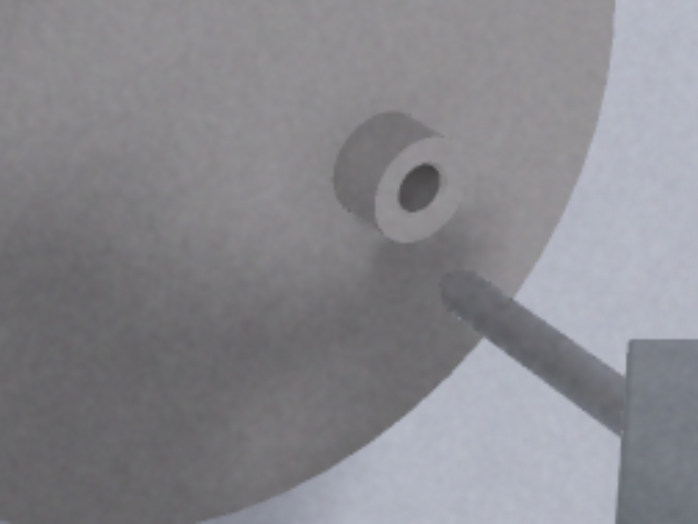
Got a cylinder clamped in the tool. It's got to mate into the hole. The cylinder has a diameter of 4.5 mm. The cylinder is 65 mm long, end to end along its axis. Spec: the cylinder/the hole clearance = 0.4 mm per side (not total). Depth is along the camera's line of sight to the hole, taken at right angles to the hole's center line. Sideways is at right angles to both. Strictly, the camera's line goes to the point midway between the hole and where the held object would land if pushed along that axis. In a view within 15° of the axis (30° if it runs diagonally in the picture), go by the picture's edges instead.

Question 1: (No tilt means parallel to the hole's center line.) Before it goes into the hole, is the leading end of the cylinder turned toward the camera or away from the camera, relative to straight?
away
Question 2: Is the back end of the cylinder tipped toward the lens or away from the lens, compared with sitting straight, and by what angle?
Toward the lens, 3°
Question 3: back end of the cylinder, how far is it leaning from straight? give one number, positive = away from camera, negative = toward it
-3°
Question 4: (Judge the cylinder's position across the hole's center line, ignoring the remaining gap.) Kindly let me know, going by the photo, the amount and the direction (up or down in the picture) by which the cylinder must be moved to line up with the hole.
Up, 6.2 mm
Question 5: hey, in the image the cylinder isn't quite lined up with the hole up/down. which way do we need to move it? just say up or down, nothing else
up
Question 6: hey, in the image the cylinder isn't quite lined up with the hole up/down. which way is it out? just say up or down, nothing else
down
